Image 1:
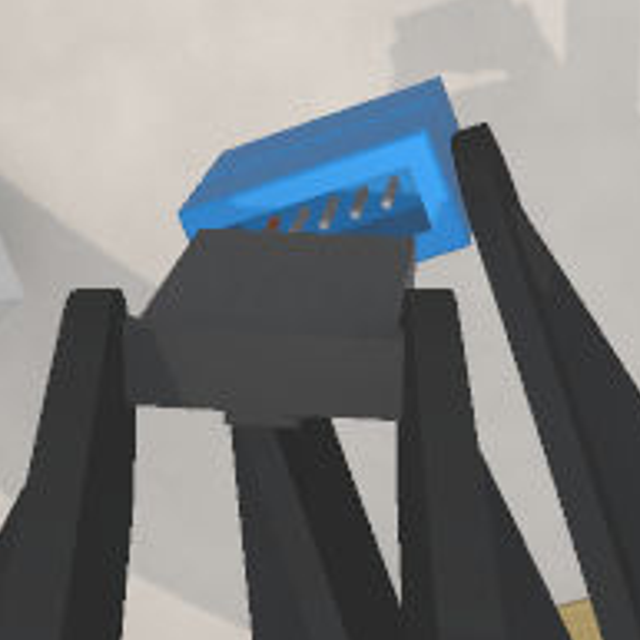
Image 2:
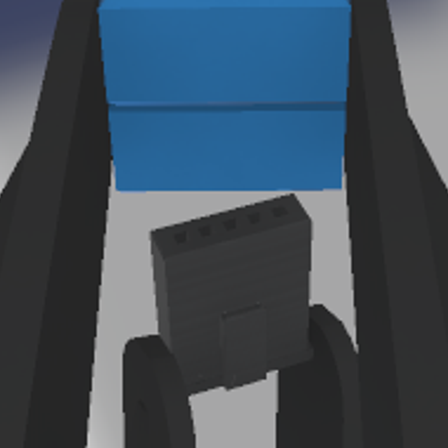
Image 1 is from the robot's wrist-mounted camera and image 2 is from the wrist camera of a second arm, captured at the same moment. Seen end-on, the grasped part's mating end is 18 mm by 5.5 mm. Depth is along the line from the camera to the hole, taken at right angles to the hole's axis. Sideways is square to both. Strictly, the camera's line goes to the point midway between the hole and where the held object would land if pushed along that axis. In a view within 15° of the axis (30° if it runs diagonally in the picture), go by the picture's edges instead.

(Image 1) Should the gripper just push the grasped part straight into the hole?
No. Twist the grasped part 21 deg anticlockwise, as seen from its back end. Then slide it straight in.

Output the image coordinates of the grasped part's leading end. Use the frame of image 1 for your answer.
(307, 263)

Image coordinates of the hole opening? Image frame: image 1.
(321, 230)

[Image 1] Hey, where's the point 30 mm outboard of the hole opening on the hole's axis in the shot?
(268, 353)

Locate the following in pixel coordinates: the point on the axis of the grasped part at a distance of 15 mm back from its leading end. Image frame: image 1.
(280, 326)

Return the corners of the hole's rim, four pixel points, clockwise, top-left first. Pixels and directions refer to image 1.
(212, 231), (408, 165), (432, 229), (238, 293)

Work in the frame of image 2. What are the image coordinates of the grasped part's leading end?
(231, 224)

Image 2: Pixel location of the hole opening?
(229, 160)

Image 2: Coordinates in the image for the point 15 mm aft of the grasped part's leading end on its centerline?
(233, 314)

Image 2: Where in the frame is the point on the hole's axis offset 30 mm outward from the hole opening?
(233, 344)

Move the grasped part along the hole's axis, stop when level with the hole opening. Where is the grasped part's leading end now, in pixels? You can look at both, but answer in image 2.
(229, 160)

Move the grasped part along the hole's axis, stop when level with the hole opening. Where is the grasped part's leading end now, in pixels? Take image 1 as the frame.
(321, 229)
